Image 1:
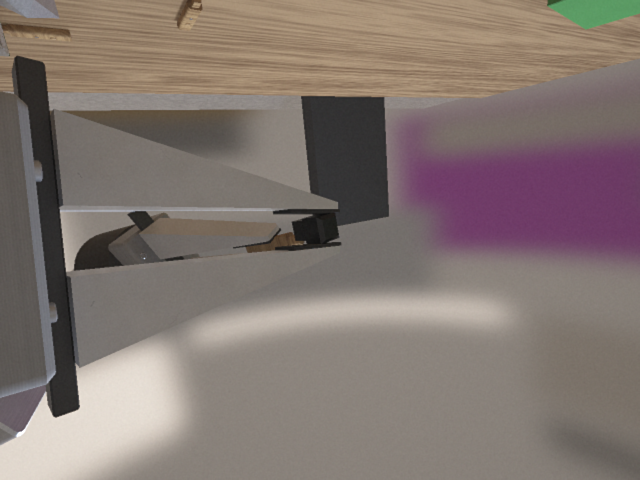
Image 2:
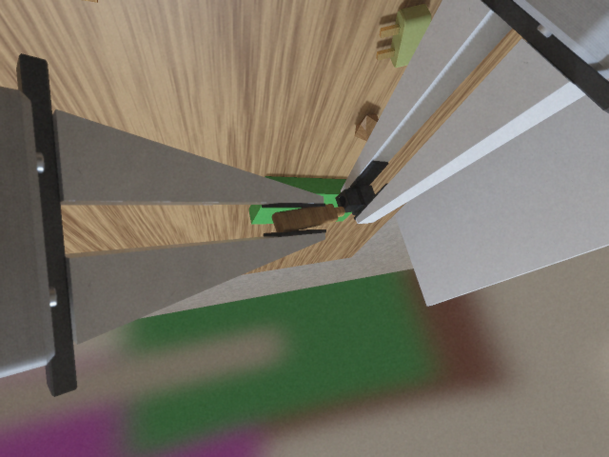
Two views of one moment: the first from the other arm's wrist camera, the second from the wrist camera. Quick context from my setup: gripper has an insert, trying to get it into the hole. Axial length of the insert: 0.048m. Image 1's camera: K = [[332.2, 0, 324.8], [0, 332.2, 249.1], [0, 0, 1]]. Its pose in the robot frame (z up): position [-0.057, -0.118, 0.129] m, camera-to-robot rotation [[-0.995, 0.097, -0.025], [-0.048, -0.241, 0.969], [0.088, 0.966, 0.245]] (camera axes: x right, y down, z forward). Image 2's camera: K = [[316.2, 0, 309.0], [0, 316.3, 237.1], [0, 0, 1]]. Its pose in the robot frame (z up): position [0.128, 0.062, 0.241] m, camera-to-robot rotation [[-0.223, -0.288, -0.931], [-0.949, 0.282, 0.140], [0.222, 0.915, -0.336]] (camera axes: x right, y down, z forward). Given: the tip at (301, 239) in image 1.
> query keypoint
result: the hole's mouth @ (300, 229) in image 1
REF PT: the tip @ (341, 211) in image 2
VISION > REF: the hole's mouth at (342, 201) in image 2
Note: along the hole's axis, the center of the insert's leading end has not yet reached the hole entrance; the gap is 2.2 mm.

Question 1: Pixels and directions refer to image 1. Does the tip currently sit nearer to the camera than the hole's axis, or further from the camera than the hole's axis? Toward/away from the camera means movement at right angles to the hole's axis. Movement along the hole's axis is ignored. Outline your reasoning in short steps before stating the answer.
Image 1: tip at (301, 239), hole at (300, 229)
Image 2: tip at (341, 211), hole at (342, 201)
Let g be the gap along the axis, d the offset away from image 1's camera, and s the offset downward in image 1
s ≈ 5.6 mm
In image 1 it looks -0.4 mm out along the axis: 0.64 g - 0.77 d + 0.02 s = -0.4
In image 2 it looks 0.7 mm out along the axis: 0.77 g + 0.51 d - 0.4 s = 0.7
Solving: g = 2.2 mm, d = 2.5 mm
Answer: Further
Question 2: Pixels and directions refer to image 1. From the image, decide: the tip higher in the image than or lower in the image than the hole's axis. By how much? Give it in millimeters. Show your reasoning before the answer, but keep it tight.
Tip at (301, 239), hole at (300, 229)
Gap along the axis ≈ 2.2 mm
Pushed straight in, it lands at (304, 239)
Its miss has a component of 10.1 px toward the bottom of the picture
Scale that way ≈ 1.8 px/mm
Offset = 10.1 / 1.8 = 5.6 mm
Answer: Lower, 5.6 mm
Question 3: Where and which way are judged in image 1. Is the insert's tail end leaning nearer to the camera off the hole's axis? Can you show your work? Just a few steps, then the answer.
Tip at (301, 239)
30 mm back along its center line: (268, 246)
If it were straight, that would be at (270, 239)
The difference has a component of 3.3 px nearer to the camera
At about 1.34 px/mm, that's 3.3 / 1.34 = 2.5 mm
Its tail end leans asin(2.5 / 30) = 5° that way, so its tip points further from the camera
Answer: Yes
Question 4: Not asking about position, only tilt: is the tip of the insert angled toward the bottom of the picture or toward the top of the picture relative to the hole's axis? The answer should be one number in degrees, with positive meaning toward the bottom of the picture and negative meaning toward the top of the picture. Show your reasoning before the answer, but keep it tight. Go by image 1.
Tip at (301, 239)
30 mm back along its center line: (268, 246)
If it were straight, that would be at (270, 239)
The difference has a component of 7.2 px toward the bottom of the picture
At about 1.6 px/mm, that's 7.2 / 1.6 = 4.5 mm
Its tail end leans asin(4.5 / 30) = 9° that way, so its tip points toward the top of the picture
Answer: -9
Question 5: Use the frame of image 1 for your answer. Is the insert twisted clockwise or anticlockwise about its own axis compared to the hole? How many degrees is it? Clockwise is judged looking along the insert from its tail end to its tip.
Can't tell exactly from this view: somewhere between 27° clockwise and 1° anticlockwise. I'd look again from closer, or from another side.
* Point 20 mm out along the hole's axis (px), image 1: (278, 229)
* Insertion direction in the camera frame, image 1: [0.69, 0.02, -0.72]
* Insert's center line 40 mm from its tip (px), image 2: (290, 220)
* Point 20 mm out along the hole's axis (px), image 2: (315, 202)
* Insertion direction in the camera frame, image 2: [0.83, -0.10, 0.55]
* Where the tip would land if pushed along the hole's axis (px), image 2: (344, 211)
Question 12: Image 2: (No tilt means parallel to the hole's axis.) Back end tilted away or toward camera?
toward
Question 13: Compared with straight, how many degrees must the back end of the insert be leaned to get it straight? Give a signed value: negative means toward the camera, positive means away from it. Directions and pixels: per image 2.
+9°
